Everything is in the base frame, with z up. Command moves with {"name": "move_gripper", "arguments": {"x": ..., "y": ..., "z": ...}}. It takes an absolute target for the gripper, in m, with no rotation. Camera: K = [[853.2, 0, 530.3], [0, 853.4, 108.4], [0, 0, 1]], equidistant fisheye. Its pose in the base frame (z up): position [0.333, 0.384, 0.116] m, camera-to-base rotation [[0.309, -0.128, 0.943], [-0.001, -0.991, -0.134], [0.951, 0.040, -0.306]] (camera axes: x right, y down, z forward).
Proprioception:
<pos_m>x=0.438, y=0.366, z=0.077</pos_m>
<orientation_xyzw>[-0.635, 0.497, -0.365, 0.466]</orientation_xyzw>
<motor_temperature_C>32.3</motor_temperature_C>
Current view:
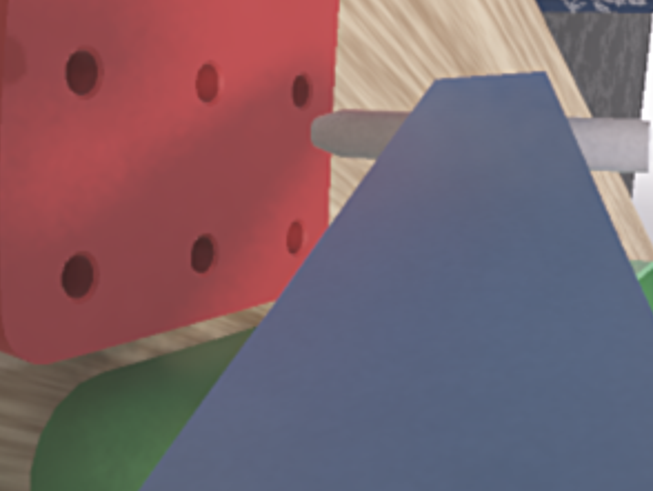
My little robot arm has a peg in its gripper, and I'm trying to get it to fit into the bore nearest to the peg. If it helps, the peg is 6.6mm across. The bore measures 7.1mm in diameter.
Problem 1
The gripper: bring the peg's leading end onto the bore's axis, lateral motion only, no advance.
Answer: {"name": "move_gripper", "arguments": {"x": 0.432, "y": 0.374, "z": 0.077}}
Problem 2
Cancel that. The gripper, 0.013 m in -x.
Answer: {"name": "move_gripper", "arguments": {"x": 0.425, "y": 0.366, "z": 0.077}}
